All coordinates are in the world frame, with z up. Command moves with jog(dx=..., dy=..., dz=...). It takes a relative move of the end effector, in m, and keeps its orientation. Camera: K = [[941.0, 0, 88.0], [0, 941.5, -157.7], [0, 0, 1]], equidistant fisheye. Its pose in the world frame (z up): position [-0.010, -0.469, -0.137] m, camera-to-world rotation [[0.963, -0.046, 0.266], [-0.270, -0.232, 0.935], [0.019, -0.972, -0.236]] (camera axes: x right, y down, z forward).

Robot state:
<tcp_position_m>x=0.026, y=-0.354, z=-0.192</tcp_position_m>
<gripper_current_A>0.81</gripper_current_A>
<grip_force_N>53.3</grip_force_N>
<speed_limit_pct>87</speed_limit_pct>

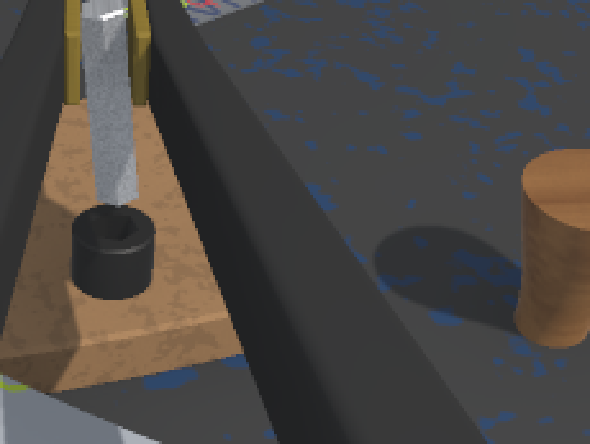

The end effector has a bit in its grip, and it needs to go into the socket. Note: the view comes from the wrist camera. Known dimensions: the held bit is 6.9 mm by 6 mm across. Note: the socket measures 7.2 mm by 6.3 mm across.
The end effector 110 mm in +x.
jog(dx=0.110, dy=0.000, dz=0.000)
